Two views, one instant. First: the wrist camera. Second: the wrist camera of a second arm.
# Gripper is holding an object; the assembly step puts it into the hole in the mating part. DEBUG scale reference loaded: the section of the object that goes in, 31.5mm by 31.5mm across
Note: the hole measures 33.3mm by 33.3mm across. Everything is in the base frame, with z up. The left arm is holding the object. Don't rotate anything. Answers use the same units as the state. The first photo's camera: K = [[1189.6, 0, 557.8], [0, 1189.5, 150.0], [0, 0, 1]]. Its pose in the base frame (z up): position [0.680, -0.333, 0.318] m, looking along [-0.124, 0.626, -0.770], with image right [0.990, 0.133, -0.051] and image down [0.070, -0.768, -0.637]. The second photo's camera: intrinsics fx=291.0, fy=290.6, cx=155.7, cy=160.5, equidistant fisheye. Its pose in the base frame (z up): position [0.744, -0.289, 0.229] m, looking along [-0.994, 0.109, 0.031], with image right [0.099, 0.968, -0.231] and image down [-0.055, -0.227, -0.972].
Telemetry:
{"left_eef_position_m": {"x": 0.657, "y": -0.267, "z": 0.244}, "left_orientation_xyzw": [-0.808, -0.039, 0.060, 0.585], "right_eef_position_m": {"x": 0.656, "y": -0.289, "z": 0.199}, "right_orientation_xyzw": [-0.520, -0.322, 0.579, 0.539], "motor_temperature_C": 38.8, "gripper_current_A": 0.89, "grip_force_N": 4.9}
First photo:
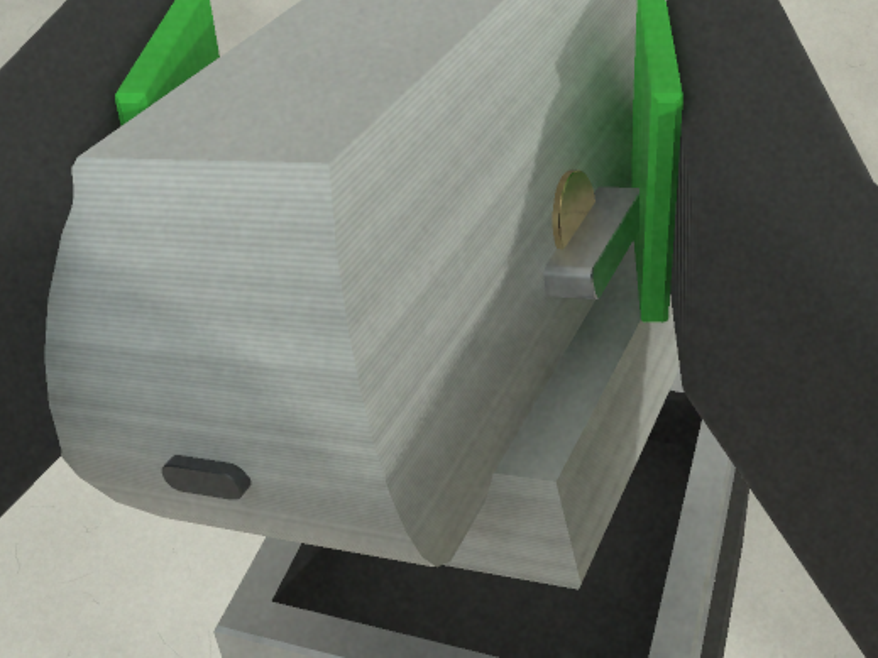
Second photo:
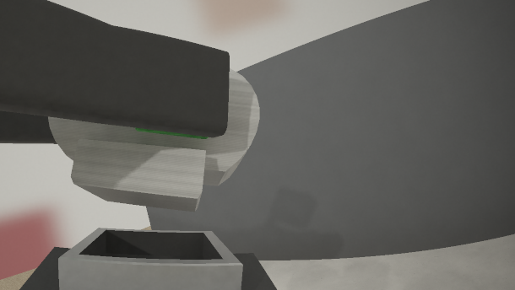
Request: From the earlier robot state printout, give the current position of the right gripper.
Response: {"x": 0.656, "y": -0.289, "z": 0.199}

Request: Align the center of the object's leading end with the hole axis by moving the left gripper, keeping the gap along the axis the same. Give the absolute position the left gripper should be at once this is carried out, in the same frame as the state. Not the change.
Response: {"x": 0.658, "y": -0.264, "z": 0.243}

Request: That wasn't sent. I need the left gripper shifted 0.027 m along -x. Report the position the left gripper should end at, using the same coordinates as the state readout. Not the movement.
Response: {"x": 0.630, "y": -0.267, "z": 0.244}
